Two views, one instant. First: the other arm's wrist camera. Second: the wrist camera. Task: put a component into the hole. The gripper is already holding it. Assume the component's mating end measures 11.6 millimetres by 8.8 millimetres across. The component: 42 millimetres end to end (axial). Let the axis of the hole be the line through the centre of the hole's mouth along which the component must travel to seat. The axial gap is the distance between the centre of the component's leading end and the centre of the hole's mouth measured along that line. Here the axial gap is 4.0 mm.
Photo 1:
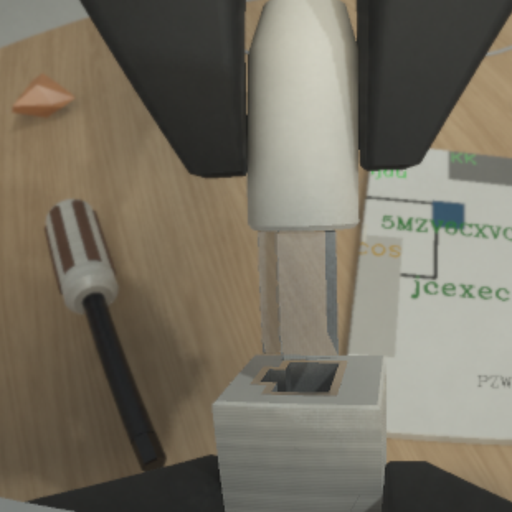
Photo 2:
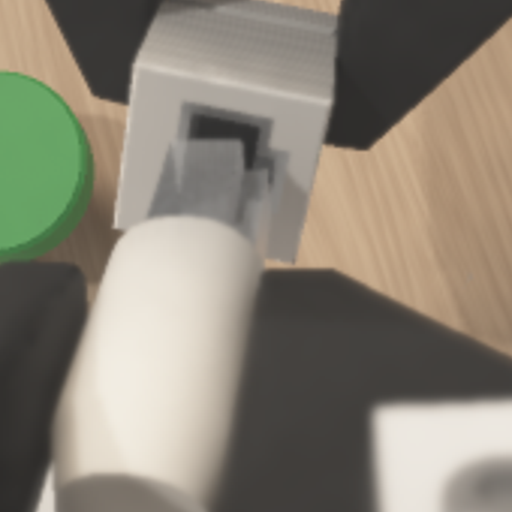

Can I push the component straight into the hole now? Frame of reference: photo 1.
Not yet. Roll the component 14° clockwise, as seen from its tail end. Then slide it straight in.
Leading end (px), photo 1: [306, 346]
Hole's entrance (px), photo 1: [307, 376]
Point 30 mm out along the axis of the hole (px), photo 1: [302, 136]
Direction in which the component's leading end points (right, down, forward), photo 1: [0.00, 0.99, 0.16]
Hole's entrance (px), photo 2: [217, 170]
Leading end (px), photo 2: [212, 190]
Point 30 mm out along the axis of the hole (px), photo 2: [170, 370]
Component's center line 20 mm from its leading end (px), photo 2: [182, 320]
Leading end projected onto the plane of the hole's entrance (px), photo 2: [217, 170]
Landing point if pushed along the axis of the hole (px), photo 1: [307, 376]
